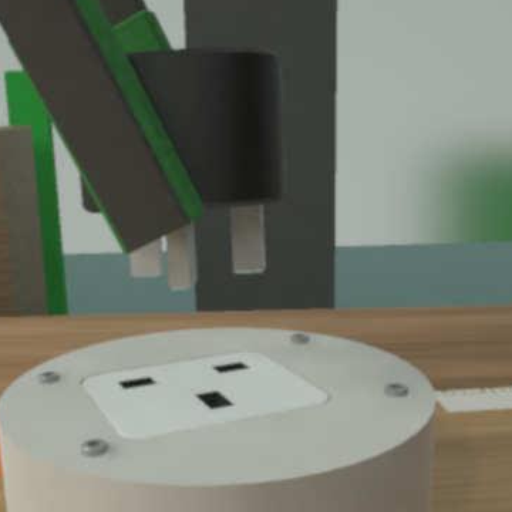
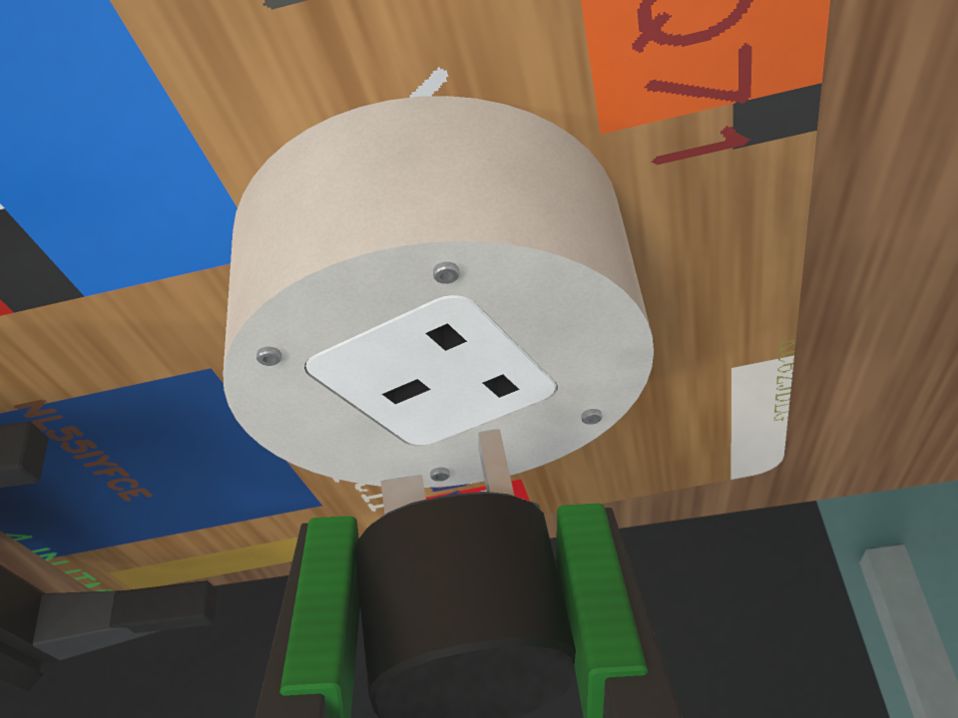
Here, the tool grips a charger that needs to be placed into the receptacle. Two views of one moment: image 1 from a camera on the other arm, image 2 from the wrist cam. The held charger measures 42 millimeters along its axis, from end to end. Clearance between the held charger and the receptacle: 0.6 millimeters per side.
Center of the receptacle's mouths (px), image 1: (200, 388)
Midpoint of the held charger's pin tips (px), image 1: (190, 280)
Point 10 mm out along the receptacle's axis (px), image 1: (199, 342)
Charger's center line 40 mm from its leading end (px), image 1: (177, 73)
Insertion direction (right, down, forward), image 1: [0.03, 0.96, 0.27]
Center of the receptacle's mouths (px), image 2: (436, 379)
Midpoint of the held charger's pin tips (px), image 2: (440, 475)
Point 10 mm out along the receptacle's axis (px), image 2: (439, 419)
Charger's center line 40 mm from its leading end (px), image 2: (473, 678)
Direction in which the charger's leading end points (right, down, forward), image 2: [-0.16, -0.78, 0.60]
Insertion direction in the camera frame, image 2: [-0.10, -0.81, 0.58]
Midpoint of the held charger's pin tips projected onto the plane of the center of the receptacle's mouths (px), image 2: (431, 376)
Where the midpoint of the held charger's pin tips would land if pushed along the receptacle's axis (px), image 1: (195, 389)

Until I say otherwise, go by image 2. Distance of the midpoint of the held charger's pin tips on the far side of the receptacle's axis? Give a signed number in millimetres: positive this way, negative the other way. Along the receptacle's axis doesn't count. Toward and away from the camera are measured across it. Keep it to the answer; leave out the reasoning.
-1.1

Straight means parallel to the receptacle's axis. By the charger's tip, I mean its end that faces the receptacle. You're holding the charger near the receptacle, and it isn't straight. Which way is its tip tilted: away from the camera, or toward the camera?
away

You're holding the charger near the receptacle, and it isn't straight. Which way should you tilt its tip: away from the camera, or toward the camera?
toward

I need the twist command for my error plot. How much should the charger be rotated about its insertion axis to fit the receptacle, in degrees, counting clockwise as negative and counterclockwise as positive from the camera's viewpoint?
30°

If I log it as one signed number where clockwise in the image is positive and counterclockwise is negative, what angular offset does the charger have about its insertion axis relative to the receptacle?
30°

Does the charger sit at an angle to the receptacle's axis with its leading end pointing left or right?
Left

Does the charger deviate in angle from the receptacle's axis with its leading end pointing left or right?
Left
